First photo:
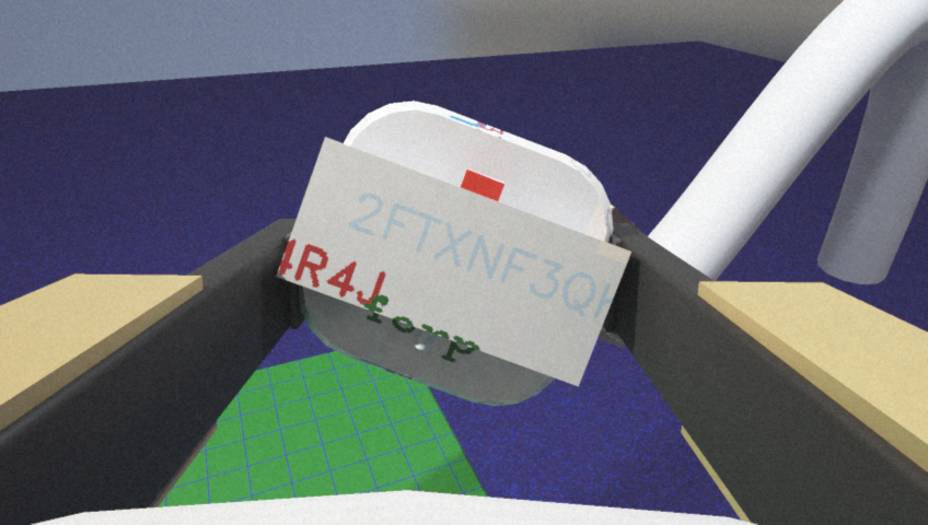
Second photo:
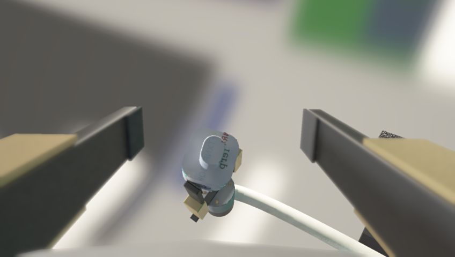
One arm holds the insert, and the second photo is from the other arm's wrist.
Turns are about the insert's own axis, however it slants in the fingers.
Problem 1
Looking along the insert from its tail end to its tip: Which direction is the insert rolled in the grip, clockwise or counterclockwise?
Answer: Clockwise
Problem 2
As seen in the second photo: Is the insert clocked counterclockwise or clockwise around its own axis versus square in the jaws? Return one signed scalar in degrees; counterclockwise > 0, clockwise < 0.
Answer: 20
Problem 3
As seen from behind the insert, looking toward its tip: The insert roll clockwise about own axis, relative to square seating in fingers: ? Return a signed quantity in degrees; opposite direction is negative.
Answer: 20
